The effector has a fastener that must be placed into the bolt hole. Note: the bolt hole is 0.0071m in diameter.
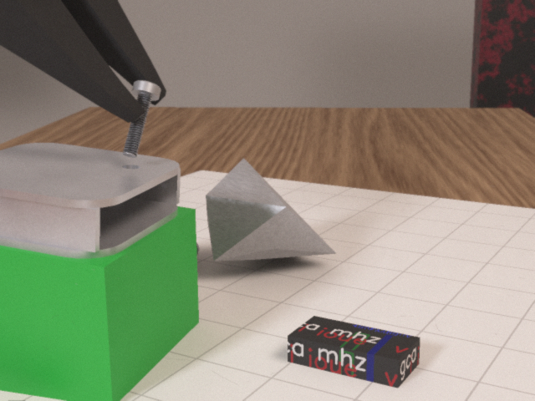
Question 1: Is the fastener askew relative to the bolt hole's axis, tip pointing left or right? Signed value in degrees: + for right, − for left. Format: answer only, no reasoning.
-13

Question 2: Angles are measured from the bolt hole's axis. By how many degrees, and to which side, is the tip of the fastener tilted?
13° to the left

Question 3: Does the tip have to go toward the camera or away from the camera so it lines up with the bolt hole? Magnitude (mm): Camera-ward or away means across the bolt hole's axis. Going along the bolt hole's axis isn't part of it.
Away, 1.4 mm

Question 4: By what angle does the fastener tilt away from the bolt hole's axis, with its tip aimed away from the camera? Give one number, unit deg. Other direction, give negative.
-26

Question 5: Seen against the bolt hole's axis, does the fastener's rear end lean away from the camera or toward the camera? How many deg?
Away, 26°
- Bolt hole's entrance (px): [131, 166]
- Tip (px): [129, 155]
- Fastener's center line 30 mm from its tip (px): [147, 86]
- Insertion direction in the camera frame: [-0.07, 0.96, 0.26]
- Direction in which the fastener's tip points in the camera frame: [-0.21, 0.95, -0.21]
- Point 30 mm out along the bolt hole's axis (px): [133, 93]
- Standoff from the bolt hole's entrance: 5.0 mm
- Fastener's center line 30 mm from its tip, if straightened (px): [131, 81]
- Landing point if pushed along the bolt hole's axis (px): [129, 167]
